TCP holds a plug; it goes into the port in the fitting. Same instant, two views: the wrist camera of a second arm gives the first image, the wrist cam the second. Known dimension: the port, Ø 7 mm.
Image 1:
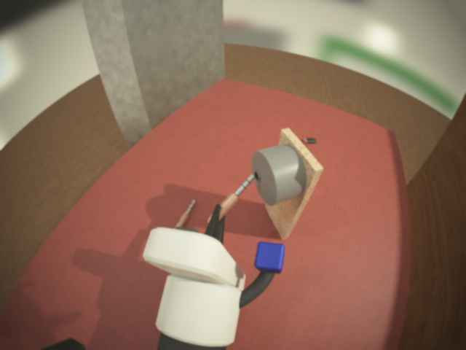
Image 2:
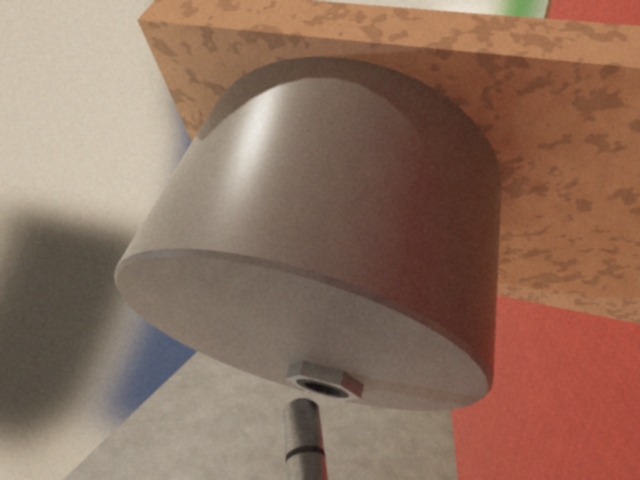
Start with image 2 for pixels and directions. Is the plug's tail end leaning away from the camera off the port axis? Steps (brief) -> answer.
If it were straight, the plug would be seen about 82° from end-on
It's seen about 57° from end-on
Its tail end leans 82 - 57 = 25° toward the camera, so its leading end points away from the camera
So: no

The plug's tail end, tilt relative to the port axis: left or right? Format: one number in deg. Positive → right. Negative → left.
19
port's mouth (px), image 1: [256, 175]
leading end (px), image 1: [253, 175]
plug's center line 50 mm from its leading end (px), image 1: [223, 208]
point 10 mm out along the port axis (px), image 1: [248, 178]
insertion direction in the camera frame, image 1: [0.94, -0.26, 0.22]
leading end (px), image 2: [300, 405]
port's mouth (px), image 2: [322, 388]
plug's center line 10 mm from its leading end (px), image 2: [305, 462]
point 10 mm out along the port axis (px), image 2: [307, 448]
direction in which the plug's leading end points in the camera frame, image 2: [-0.13, -0.56, 0.81]
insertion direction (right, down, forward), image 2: [0.26, -0.82, 0.52]
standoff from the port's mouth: 3.8 mm
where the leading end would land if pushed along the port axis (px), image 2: [306, 383]
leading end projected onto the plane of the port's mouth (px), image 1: [256, 174]
